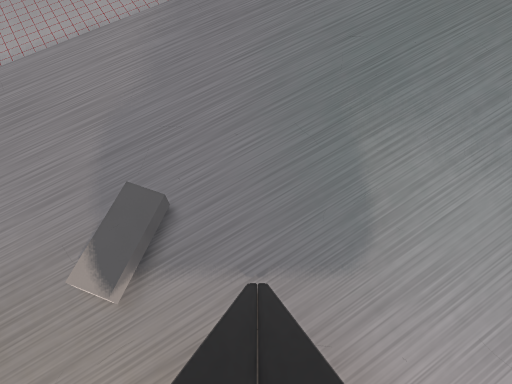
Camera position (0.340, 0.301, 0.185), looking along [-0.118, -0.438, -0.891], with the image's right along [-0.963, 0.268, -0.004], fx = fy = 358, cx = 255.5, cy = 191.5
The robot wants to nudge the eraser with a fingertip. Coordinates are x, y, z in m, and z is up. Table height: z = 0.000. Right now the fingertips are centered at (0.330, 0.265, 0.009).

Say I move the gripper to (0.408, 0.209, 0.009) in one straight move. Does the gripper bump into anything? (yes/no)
yes

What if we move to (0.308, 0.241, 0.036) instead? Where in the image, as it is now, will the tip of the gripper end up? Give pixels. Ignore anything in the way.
(289, 210)

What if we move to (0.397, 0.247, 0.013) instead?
(110, 287)

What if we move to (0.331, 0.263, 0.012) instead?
(254, 282)

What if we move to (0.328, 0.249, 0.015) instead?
(252, 252)
